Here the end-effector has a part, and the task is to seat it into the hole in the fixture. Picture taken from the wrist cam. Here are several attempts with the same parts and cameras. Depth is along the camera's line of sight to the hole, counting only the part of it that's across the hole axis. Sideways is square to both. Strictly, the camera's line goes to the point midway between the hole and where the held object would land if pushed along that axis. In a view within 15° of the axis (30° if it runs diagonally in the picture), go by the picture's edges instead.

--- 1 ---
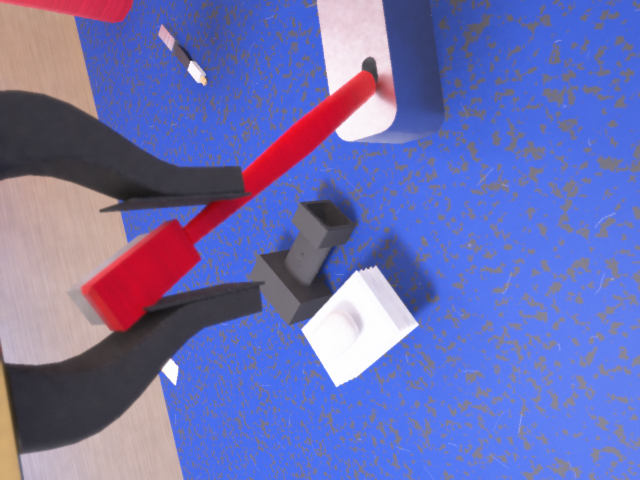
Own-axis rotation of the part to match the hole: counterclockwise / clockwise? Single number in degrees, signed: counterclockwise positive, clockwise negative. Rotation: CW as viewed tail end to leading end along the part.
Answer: 0.0
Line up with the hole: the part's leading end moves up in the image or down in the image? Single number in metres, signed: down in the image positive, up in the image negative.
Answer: -0.003
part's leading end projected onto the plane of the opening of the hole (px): (372, 81)
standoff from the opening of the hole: 0.002 m

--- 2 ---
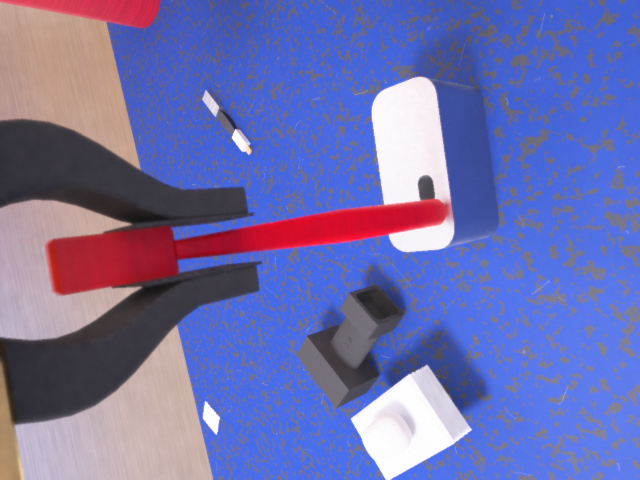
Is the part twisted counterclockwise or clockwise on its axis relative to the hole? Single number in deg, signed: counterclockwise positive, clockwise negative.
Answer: 0.0
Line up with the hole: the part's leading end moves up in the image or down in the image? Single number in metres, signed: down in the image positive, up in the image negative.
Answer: -0.009
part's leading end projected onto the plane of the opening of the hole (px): (442, 211)
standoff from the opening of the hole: 0.000 m

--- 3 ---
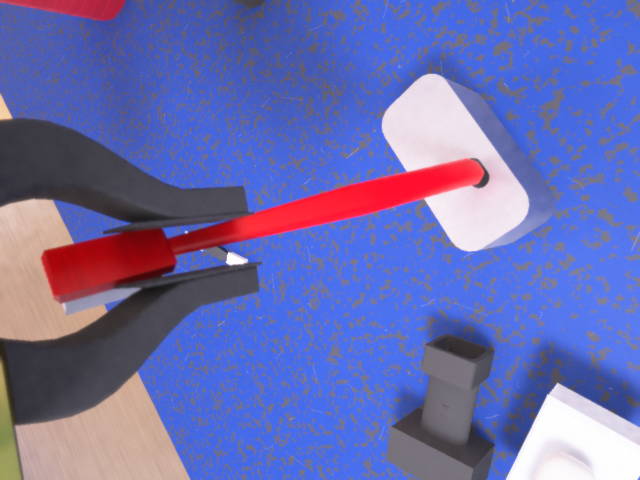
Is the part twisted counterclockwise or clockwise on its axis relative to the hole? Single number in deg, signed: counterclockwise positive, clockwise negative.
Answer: 1.9
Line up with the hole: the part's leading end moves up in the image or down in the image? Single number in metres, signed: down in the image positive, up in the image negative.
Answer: 0.001
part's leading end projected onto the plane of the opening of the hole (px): (480, 169)
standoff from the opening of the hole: 0.002 m

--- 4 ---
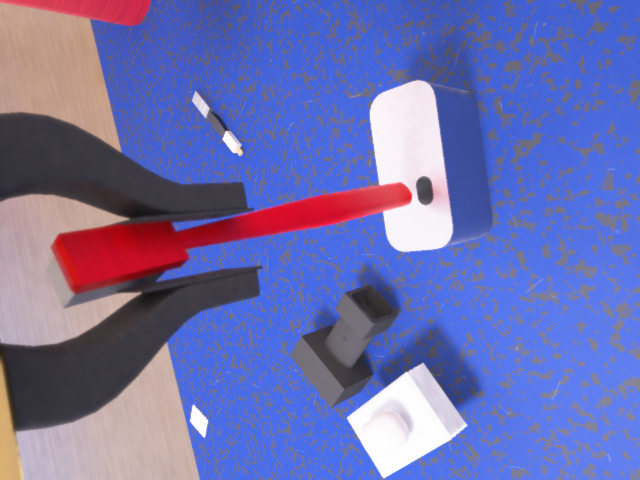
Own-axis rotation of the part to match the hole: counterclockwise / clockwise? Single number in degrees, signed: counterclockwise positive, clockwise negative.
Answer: -24.6
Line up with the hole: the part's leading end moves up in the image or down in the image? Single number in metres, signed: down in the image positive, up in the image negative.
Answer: 0.000
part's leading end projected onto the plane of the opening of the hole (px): (413, 192)
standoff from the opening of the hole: 0.005 m

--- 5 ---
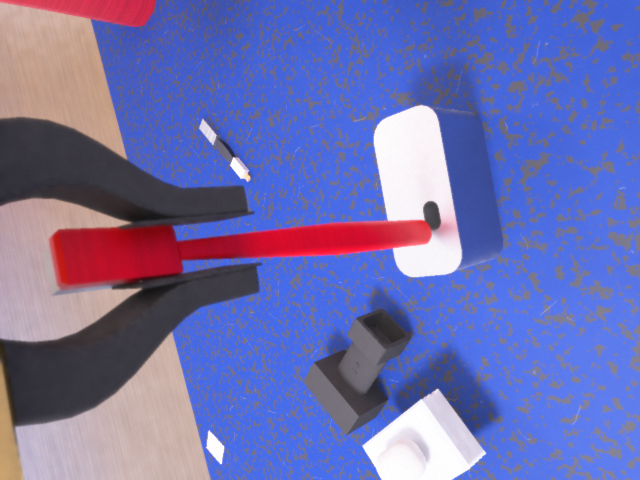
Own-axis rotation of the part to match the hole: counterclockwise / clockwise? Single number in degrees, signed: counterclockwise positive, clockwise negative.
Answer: -10.2
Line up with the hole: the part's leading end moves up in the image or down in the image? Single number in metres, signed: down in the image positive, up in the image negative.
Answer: -0.006
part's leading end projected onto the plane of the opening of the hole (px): (431, 230)
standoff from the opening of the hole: 0.003 m

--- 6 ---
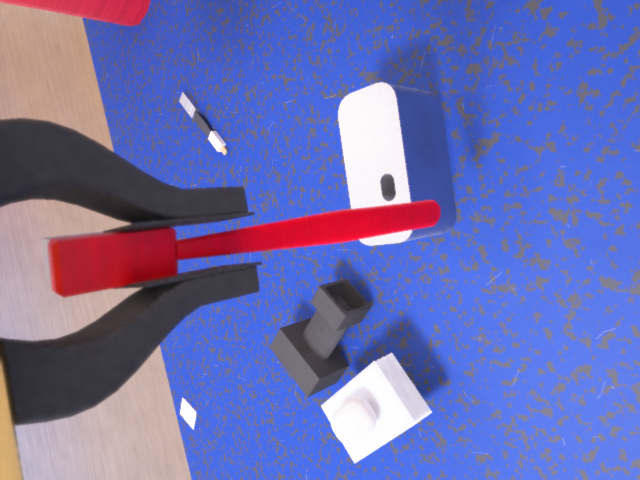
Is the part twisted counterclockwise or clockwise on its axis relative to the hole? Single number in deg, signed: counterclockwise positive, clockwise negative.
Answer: -11.7
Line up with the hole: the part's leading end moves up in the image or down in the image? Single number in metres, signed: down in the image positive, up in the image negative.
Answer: -0.012
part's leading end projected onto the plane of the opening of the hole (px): (439, 211)
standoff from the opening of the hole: 0.002 m

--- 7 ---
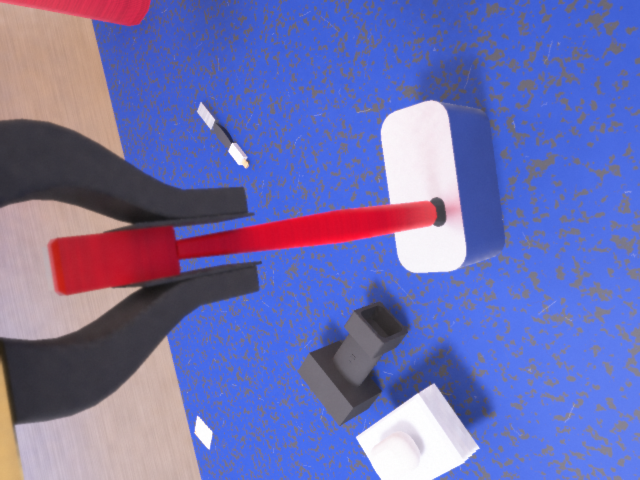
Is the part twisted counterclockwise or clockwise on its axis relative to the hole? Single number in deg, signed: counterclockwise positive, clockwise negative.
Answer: 0.0
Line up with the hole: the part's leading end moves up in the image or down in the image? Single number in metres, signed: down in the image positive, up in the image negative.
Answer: 0.000
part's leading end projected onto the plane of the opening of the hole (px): (437, 212)
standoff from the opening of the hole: 0.004 m

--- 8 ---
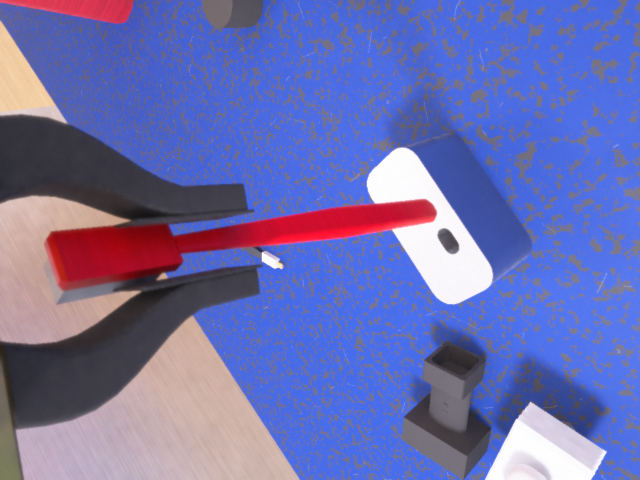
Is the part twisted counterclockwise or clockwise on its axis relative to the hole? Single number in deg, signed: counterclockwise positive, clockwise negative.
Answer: 1.1
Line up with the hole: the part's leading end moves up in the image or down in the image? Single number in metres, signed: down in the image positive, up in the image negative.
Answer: 0.014
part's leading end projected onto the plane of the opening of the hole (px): (440, 205)
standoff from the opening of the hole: 0.006 m
